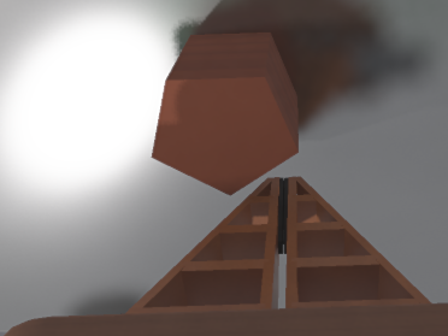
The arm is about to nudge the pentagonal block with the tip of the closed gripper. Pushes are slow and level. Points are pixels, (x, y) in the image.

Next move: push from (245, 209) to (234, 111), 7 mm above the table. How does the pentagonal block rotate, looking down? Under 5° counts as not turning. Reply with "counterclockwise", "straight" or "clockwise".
straight
